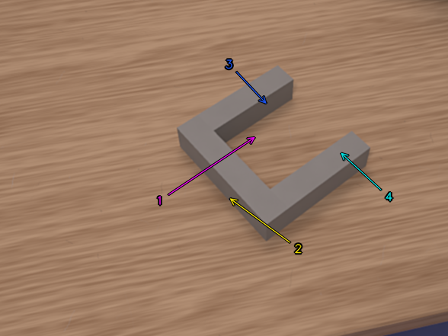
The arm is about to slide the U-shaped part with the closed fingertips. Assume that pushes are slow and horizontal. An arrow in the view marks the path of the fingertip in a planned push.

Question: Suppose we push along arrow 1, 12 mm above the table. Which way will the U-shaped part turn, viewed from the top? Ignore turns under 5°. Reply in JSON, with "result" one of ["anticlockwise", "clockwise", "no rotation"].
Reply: {"result": "clockwise"}
